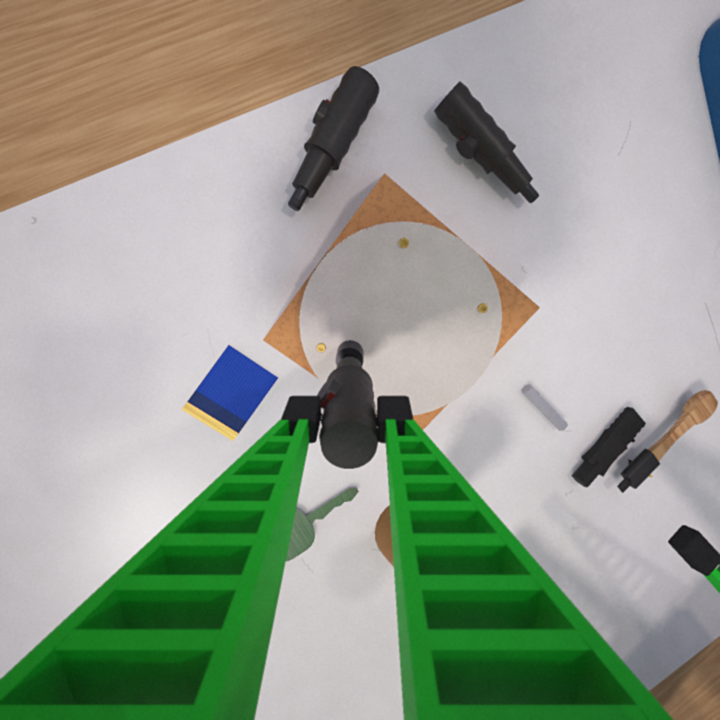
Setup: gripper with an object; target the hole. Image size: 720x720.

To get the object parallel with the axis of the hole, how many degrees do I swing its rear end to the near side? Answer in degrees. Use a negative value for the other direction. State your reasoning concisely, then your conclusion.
Tip at (349, 361)
50 mm back along its center line: (349, 423)
If it were straight, that would be at (343, 424)
The difference has a component of 0.7 px to the near side
At about 2.97 px/mm, that's 0.7 / 2.97 = 0.2 mm
Its rear end leans asin(0.2 / 50) = 0° that way
Answer: 0

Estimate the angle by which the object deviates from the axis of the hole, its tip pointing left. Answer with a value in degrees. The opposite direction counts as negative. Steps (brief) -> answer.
Tip at (349, 361)
50 mm back along its center line: (349, 423)
If it were straight, that would be at (343, 424)
The difference has a component of 6.1 px right
At about 3.4 px/mm, that's 6.1 / 3.4 = 1.8 mm
Its rear end leans asin(1.8 / 50) = 2° that way, so its tip points left
Answer: 2
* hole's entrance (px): (349, 360)
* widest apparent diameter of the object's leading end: 12 px
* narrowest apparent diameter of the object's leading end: 11 px
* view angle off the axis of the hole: 22°
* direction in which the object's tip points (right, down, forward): [-0.04, -0.36, 0.93]
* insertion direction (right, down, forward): [0.00, -0.36, 0.93]
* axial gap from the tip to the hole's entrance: 0.2 mm
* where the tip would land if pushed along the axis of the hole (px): (349, 360)
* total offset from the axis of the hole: 0.0 mm
